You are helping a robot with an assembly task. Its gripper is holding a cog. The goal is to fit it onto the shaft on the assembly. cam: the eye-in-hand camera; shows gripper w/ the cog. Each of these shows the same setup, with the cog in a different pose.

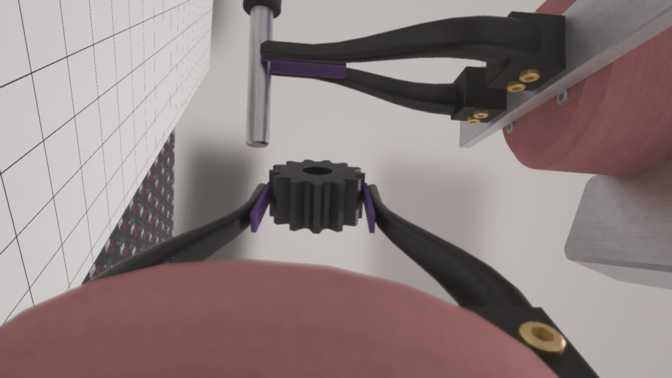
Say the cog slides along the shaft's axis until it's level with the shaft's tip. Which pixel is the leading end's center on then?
(317, 145)
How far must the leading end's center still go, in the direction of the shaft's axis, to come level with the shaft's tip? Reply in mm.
9.0 mm

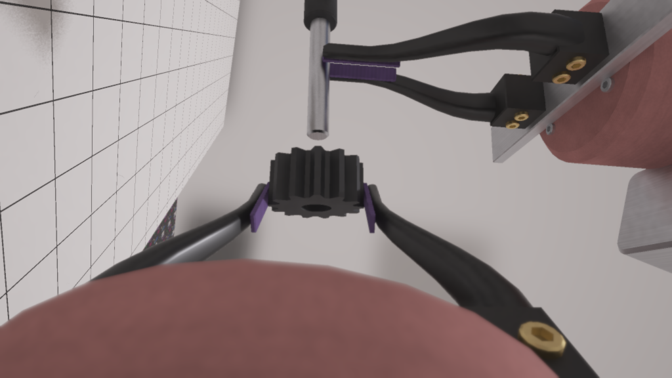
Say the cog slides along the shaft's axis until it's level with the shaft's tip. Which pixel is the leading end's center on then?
(317, 136)
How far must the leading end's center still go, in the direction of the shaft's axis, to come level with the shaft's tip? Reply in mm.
11.2 mm

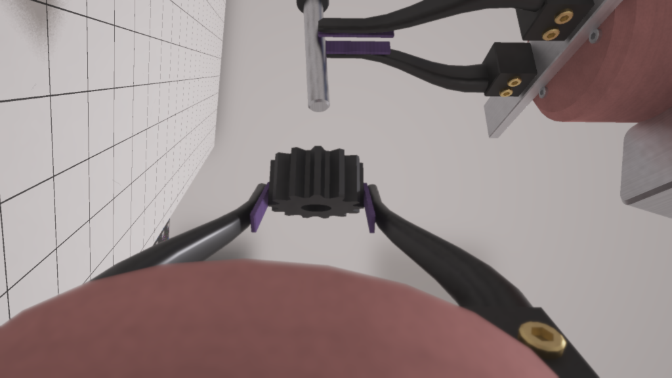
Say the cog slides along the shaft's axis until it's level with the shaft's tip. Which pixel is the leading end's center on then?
(314, 112)
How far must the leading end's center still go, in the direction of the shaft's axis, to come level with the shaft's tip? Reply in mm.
22.2 mm

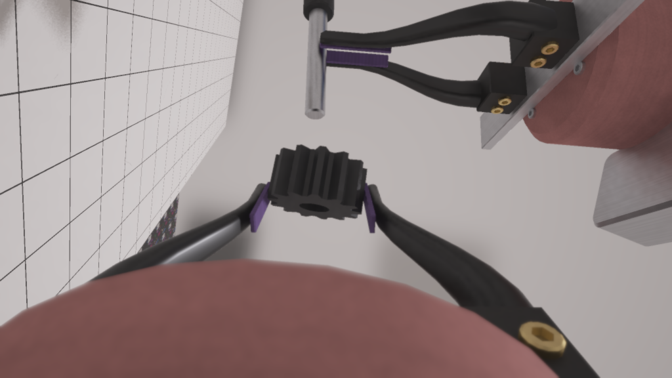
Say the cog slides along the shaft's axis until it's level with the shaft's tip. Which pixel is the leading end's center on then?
(323, 105)
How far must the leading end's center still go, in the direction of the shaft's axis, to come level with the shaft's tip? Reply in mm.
24.7 mm

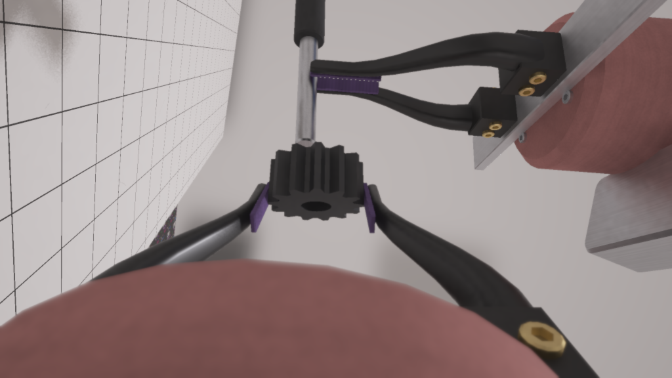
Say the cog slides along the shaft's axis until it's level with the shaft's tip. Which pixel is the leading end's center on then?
(317, 131)
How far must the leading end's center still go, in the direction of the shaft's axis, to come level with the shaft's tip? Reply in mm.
13.4 mm

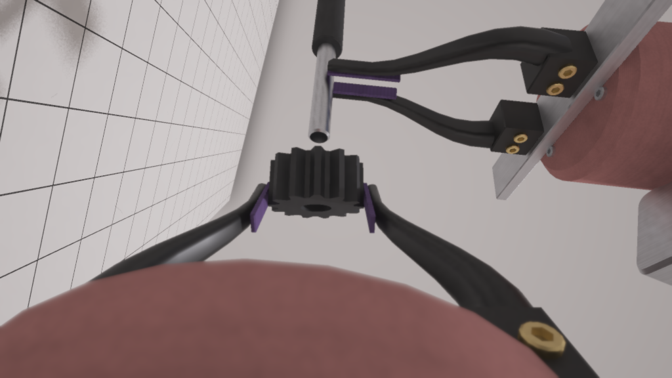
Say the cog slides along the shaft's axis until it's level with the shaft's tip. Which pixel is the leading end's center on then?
(319, 139)
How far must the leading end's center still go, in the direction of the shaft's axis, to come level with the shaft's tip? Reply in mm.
11.5 mm

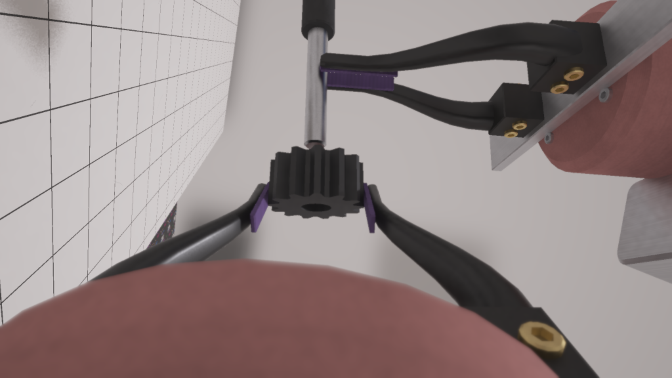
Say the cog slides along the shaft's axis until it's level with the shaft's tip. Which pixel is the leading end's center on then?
(317, 146)
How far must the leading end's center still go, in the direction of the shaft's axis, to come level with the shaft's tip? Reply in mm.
7.3 mm

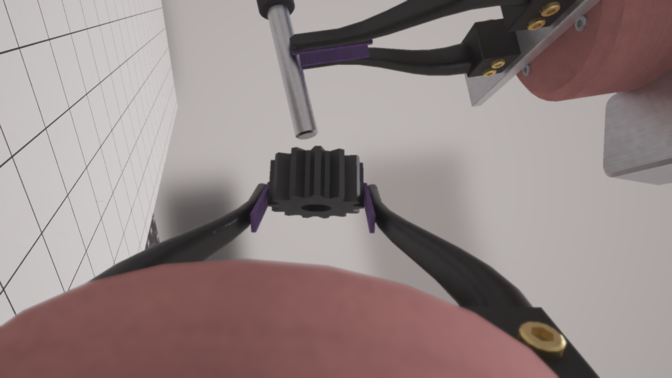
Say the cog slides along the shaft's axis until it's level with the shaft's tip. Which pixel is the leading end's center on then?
(310, 136)
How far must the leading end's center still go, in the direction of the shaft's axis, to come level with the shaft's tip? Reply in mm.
10.7 mm
